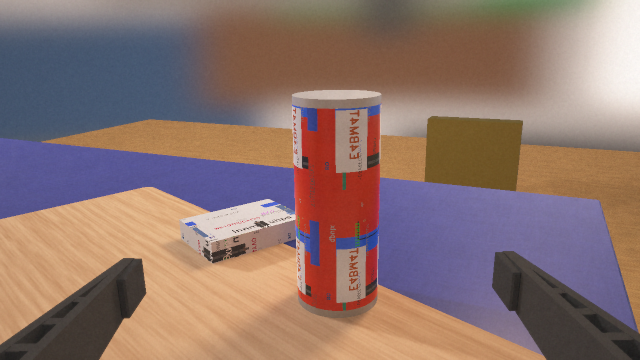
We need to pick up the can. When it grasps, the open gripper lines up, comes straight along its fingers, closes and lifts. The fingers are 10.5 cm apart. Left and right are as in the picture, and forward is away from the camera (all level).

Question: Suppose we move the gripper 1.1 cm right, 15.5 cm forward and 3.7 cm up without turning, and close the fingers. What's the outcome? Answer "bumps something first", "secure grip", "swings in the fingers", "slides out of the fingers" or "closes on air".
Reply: secure grip
